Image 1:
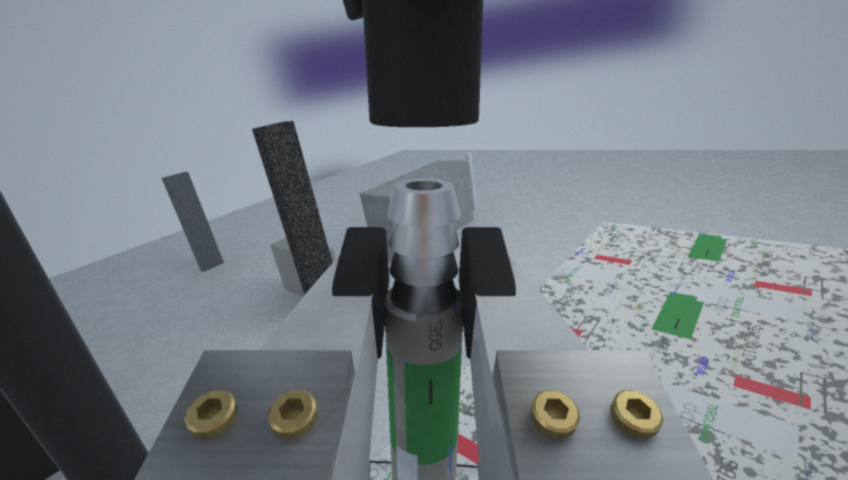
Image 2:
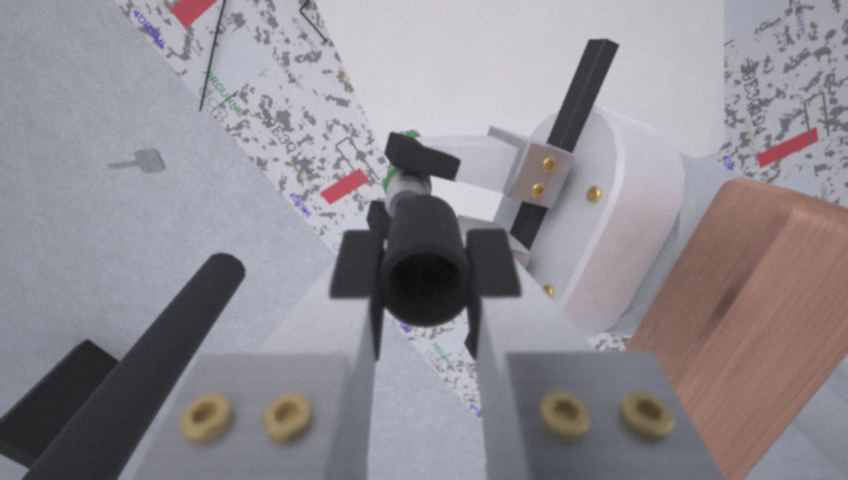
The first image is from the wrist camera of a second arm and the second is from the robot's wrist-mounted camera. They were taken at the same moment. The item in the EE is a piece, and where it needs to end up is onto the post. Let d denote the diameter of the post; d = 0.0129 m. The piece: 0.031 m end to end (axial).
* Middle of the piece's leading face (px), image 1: (424, 122)
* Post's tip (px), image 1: (424, 185)
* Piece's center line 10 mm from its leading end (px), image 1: (423, 48)
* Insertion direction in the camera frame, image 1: [0.00, 0.92, 0.39]
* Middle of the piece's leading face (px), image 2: (424, 226)
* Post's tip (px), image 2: (407, 208)
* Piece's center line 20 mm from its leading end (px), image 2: (425, 260)
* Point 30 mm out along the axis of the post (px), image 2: (406, 252)
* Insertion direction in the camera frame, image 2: [-0.03, -0.37, 0.93]
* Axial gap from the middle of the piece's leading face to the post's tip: 11 mm
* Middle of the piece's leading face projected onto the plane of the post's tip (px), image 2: (423, 212)
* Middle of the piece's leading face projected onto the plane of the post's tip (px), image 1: (424, 192)
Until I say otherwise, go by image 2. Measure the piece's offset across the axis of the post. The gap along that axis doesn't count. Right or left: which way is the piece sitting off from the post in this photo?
right
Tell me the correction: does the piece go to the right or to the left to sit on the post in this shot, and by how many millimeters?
To the left, 4 millimeters
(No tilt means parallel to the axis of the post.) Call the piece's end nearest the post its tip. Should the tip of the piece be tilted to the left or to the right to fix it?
The tip should be tilted to the left.
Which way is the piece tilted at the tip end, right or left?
Right
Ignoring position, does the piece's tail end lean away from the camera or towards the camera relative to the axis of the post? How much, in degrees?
0°
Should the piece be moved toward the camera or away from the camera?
toward the camera
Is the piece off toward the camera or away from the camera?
away from the camera
